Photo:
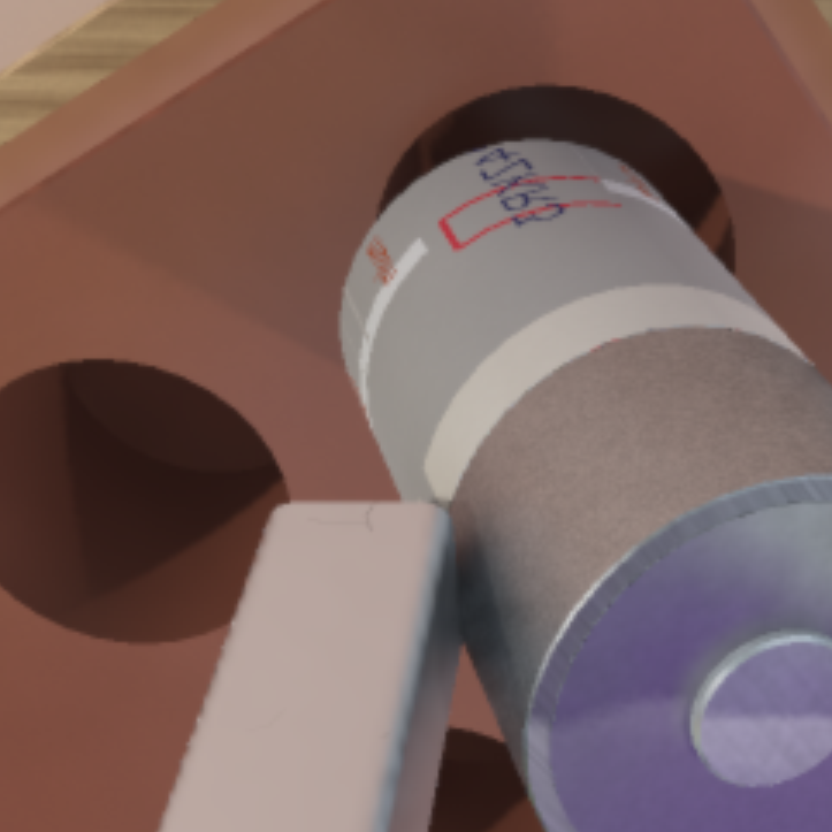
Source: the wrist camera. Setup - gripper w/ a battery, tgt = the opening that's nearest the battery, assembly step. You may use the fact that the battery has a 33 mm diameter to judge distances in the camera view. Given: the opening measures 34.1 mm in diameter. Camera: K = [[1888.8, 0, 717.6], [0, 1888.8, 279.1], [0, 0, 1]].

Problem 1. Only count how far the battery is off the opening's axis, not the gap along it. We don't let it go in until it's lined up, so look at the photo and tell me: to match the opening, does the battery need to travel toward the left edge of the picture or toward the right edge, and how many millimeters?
Toward the right edge, 2.3 mm
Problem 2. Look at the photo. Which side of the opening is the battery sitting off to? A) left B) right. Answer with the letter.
A
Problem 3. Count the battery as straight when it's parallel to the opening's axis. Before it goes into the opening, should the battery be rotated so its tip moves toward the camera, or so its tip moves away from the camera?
It should be rotated so its tip moves toward the camera.
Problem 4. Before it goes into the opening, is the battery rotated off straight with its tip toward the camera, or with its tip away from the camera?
It's rotated with its tip away from the camera.
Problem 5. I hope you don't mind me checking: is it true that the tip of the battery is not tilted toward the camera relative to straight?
Yes
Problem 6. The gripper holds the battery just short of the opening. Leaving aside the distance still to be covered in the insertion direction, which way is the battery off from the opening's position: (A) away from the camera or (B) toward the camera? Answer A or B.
A
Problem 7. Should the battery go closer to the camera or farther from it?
Closer
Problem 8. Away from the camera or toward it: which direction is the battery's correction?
Toward the camera.
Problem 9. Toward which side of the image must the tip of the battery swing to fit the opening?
Right
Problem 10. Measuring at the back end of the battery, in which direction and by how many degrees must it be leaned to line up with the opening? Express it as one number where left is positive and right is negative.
+20°
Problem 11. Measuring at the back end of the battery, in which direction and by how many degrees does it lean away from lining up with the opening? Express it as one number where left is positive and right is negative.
-20°
